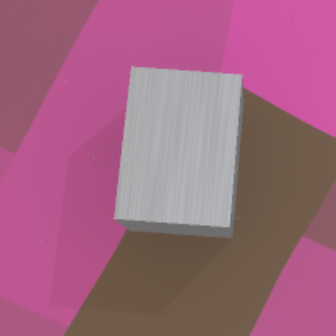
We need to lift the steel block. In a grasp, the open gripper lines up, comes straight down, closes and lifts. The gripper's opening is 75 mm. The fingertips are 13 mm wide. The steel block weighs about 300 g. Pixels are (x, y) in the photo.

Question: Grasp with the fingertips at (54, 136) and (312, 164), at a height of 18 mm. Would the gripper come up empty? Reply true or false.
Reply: false
